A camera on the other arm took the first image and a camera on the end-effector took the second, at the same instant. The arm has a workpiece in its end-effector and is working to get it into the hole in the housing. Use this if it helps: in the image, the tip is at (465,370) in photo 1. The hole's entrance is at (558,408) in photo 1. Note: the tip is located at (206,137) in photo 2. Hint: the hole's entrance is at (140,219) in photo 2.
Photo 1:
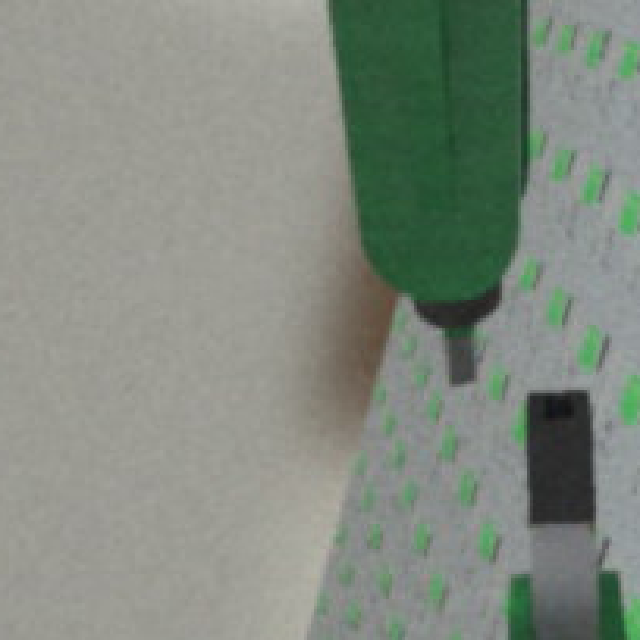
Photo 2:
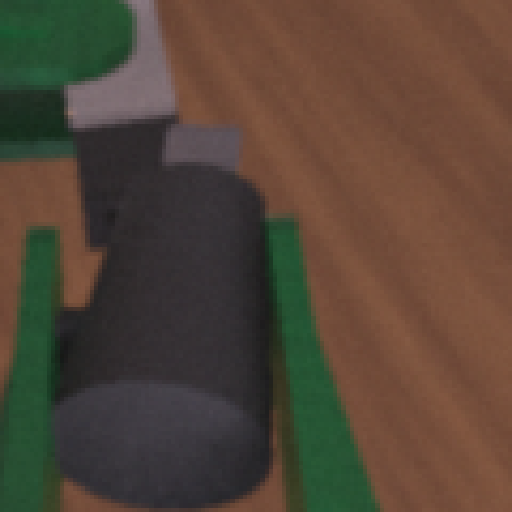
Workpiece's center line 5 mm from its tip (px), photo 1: (461,327)
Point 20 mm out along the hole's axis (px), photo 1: (550,200)
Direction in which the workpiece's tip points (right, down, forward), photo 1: [0.04, 0.88, 0.48]
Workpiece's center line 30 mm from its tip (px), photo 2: (160,427)
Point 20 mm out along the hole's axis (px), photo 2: (172,399)
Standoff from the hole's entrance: 2.0 mm
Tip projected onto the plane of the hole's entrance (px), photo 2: (202,122)
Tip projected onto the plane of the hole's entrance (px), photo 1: (466,389)
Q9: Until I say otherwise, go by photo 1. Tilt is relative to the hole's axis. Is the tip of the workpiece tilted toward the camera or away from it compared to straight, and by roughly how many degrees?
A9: Away from the camera, 14°
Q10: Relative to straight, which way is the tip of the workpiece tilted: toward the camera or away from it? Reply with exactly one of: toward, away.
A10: away
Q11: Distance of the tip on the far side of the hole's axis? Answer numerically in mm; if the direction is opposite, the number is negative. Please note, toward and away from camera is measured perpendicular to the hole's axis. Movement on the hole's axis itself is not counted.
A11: 6.2
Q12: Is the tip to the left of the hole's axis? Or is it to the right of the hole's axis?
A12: Left
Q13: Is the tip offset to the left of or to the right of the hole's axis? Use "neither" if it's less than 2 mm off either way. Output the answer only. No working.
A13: Left
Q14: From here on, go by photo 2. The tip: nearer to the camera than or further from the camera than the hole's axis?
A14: Nearer
